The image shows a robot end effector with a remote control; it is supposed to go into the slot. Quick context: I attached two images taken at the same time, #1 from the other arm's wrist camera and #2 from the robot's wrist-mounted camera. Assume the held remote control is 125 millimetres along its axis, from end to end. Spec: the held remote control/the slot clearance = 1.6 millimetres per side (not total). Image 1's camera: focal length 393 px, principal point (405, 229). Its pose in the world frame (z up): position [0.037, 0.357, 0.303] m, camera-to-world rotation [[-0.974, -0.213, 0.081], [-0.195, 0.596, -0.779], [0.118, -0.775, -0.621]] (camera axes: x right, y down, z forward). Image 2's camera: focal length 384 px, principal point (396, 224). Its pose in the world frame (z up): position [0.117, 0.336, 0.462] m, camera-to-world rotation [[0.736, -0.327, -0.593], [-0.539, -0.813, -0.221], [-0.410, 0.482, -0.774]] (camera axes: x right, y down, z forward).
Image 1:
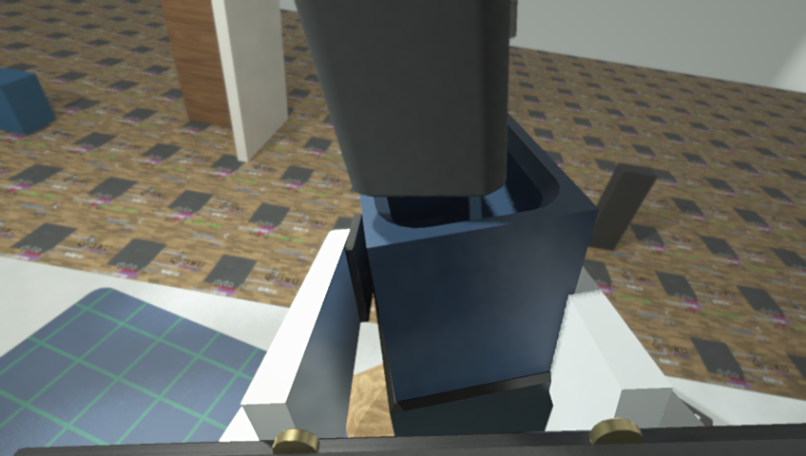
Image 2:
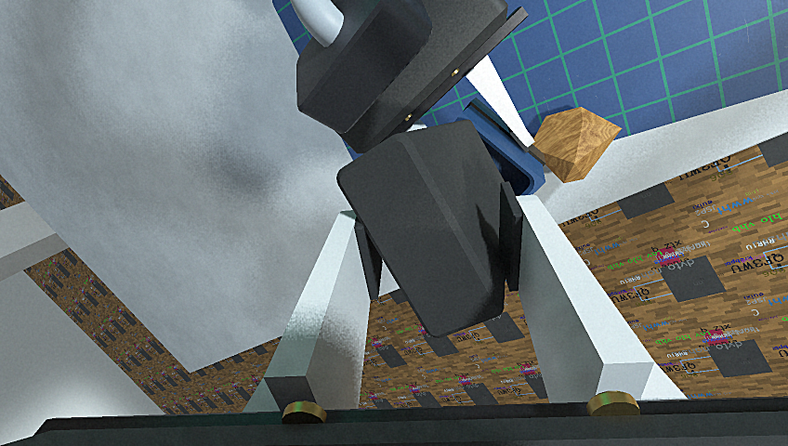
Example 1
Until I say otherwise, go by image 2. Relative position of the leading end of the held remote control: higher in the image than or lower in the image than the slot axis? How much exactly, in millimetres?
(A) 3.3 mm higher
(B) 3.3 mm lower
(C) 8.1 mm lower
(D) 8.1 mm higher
A

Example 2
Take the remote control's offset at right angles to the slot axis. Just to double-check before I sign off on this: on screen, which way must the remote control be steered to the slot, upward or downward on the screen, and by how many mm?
Downward, 3.3 mm

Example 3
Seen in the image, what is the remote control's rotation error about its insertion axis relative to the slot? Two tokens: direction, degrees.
clockwise 20

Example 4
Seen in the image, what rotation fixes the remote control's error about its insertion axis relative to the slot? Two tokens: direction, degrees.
anticlockwise 20

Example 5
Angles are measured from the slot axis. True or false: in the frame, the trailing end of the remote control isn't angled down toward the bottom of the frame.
True

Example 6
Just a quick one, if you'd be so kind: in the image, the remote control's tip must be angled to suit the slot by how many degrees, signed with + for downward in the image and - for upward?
-6°

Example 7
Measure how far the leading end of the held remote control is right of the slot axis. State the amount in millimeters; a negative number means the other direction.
-4.7

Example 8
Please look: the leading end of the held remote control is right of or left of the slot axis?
left

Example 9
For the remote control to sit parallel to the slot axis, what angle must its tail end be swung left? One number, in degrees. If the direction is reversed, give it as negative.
0

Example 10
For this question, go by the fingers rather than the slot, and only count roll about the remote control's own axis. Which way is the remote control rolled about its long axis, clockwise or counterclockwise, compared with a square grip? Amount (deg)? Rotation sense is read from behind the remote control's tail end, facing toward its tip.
counterclockwise, 25°
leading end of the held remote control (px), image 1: (444, 114)
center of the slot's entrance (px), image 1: (436, 134)
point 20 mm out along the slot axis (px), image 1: (432, 9)
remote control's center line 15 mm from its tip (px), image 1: (434, 11)
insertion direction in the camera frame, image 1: [0.08, 0.77, 0.63]
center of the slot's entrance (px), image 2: (483, 169)
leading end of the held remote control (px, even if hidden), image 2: (473, 165)
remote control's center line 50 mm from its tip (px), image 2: (461, 182)
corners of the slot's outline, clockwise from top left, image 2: (462, 123), (534, 182), (503, 213), (435, 157)
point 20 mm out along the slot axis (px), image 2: (479, 179)
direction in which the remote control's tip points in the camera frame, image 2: [0.28, -0.28, 0.92]
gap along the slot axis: 6.1 mm
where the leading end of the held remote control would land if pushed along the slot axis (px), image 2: (475, 162)
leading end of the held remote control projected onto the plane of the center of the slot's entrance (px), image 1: (444, 148)

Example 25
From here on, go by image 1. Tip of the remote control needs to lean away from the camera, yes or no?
No

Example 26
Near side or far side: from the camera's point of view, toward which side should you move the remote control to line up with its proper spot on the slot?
Far side

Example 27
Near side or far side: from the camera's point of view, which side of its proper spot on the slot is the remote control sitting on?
Near side
